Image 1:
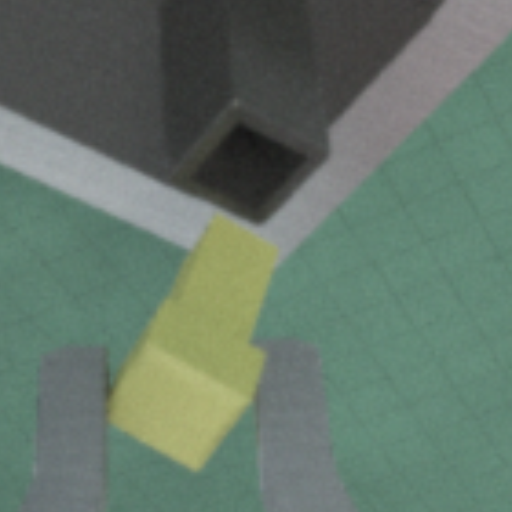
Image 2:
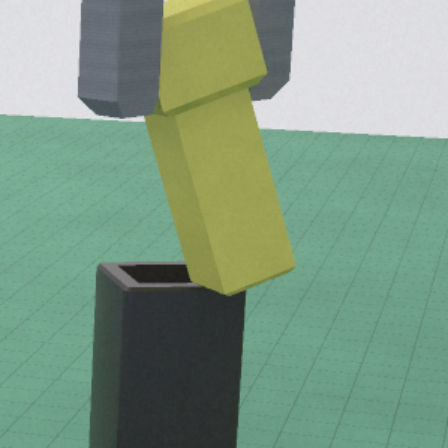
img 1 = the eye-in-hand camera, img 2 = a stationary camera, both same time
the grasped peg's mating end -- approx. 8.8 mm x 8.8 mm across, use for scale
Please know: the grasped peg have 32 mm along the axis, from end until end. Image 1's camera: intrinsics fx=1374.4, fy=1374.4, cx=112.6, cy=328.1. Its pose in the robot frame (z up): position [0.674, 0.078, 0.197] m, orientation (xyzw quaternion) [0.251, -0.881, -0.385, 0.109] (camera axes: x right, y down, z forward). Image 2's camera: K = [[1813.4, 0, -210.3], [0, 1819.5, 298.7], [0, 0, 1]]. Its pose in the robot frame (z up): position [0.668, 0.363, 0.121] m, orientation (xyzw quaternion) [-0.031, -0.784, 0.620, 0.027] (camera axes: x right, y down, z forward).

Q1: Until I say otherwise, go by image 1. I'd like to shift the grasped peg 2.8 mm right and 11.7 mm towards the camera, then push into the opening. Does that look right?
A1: Not yet. Tilt the grasped peg's rear end 13.9° right and 12.5° away from the camera, pivoting on its tip. Twist it 7.9° clockwise, as seen from its rear end. Then make that move, and push it straight in.

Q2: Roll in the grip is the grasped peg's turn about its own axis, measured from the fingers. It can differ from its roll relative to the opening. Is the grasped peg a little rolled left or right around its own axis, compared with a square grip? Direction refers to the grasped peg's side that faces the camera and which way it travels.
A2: Right

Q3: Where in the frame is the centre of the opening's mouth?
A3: (248, 168)

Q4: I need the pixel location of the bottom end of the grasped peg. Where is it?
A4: (231, 253)

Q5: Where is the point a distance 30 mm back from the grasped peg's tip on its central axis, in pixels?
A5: (174, 405)

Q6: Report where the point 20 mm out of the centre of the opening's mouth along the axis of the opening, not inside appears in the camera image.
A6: (260, 291)

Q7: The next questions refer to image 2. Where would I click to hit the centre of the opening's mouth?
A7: (169, 273)

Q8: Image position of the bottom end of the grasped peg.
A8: (243, 278)

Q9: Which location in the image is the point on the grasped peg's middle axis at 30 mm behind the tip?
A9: (172, 21)

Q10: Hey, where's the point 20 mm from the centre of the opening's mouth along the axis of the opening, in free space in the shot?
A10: (178, 103)

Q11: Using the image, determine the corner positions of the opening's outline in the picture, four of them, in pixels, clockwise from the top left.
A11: (116, 265), (198, 264), (224, 282), (139, 283)

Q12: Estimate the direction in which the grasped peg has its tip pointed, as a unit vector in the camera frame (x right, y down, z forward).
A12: [0.32, 0.92, 0.23]

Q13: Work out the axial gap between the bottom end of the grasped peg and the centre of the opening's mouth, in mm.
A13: 1.7 mm

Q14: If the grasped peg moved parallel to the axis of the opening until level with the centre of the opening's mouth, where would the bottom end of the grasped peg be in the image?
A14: (243, 293)

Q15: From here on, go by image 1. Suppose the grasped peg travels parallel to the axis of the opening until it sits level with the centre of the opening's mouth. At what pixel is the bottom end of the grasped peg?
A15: (230, 243)

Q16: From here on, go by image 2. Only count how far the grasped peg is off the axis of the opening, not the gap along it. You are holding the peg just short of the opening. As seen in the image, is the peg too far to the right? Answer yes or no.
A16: Yes

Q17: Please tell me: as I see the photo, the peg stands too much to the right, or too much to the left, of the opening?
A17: Too much to the right
